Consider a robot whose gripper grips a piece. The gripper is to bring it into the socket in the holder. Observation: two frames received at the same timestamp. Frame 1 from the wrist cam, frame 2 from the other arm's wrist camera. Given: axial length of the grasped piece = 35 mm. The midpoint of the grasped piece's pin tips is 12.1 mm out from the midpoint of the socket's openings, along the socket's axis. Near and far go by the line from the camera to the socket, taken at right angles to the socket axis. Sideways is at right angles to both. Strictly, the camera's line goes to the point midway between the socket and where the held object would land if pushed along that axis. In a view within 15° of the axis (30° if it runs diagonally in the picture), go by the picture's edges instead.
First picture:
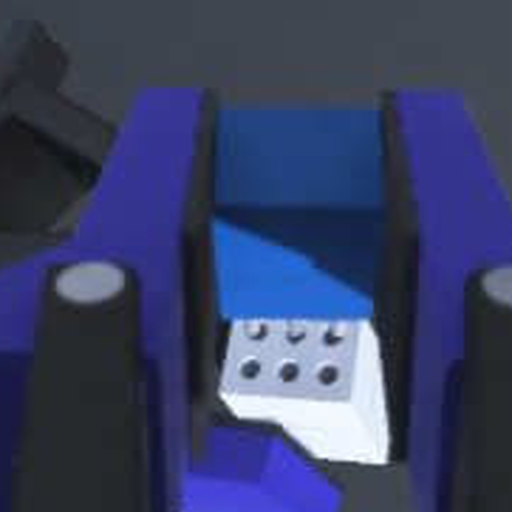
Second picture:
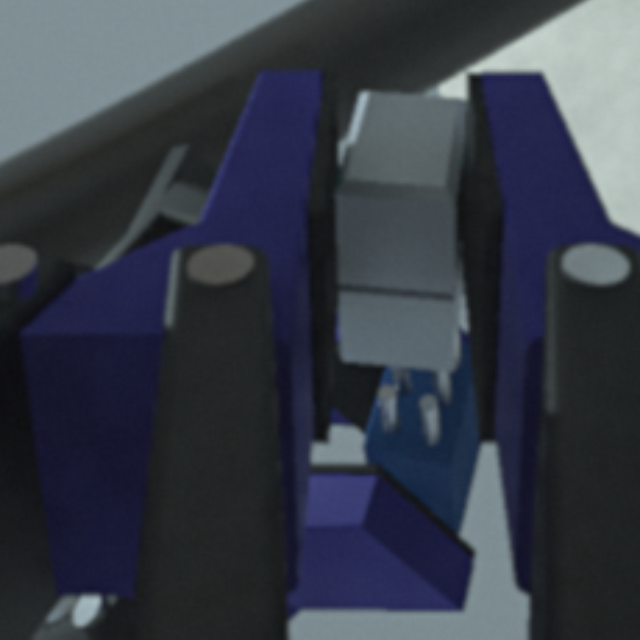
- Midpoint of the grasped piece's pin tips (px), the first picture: [295, 307]
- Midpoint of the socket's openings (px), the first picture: [291, 351]
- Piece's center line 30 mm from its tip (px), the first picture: [298, 181]
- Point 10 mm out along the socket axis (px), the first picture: [270, 319]
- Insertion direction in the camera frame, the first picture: [0.26, 0.61, 0.75]
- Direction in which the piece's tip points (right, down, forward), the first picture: [0.00, 0.61, 0.79]
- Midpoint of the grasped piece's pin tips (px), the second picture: [419, 359]
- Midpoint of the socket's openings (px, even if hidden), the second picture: [407, 306]
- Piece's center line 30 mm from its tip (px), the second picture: [431, 464]
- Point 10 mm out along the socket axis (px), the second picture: [409, 369]
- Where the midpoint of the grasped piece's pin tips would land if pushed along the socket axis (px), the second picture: [418, 285]
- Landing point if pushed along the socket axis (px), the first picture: [318, 347]
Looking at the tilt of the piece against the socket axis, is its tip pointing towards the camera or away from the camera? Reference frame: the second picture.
Towards
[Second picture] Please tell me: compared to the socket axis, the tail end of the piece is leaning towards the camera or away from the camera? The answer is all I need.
Away
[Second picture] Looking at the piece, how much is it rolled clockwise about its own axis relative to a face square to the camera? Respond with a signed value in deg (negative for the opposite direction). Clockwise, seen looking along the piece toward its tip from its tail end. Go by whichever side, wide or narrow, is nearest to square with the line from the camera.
-22
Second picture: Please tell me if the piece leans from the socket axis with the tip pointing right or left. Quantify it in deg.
Left, 3°
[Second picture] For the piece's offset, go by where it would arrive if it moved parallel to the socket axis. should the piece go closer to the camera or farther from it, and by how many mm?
closer to the camera, 3.4 mm
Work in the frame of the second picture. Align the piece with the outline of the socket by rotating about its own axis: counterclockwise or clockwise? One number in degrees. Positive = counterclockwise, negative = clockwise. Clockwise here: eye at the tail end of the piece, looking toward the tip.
-9
